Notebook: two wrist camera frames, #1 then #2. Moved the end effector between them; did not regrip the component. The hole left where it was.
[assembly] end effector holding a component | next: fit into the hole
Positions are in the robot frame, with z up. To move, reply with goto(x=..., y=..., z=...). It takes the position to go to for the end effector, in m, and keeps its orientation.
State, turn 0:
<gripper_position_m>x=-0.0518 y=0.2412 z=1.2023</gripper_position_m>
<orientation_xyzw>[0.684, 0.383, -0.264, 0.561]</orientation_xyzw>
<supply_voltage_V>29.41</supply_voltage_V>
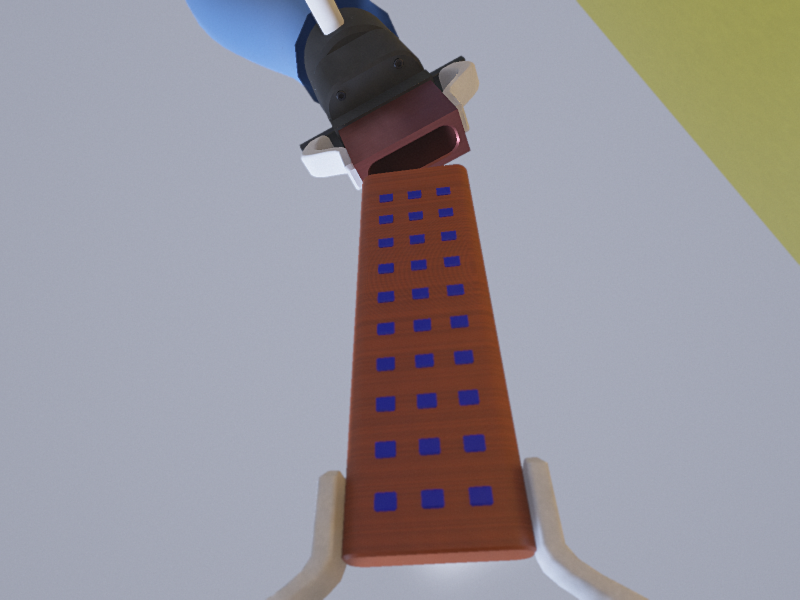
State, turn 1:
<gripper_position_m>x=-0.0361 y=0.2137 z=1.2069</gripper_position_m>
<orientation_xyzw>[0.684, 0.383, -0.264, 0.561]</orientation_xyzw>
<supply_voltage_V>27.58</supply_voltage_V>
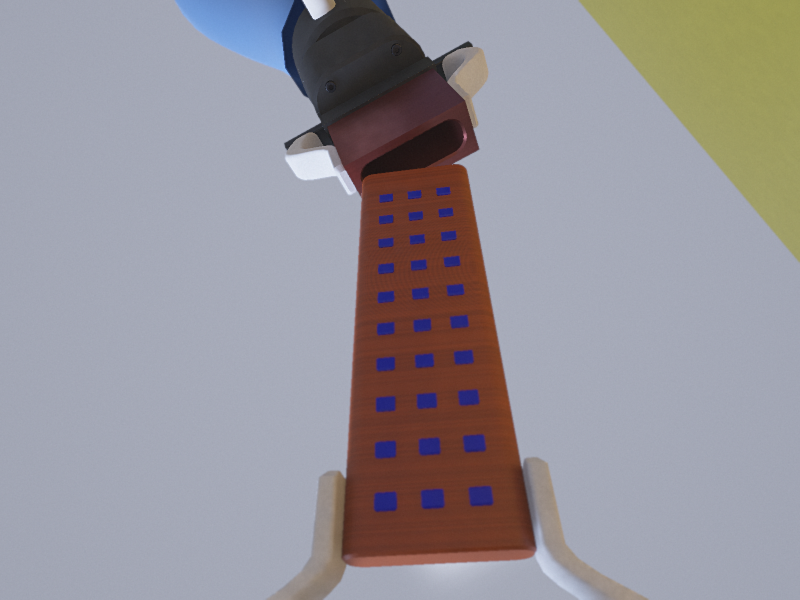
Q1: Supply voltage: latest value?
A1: 27.58 V
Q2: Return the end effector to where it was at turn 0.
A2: goto(x=-0.0518, y=0.2412, z=1.2023)
